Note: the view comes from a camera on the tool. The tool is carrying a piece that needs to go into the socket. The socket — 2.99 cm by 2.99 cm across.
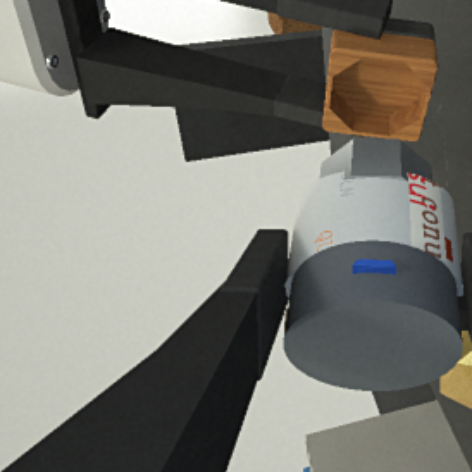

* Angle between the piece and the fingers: 32 deg
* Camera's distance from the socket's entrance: 18.9 cm
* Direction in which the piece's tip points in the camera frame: [0.02, -0.68, 0.74]
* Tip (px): (376, 176)

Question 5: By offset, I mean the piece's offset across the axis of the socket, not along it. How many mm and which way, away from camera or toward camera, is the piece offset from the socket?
2 mm toward the camera.

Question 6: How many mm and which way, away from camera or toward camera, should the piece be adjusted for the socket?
2 mm away from the camera.
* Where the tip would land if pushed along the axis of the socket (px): (377, 92)
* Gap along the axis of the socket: 37 mm
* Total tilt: 0 deg
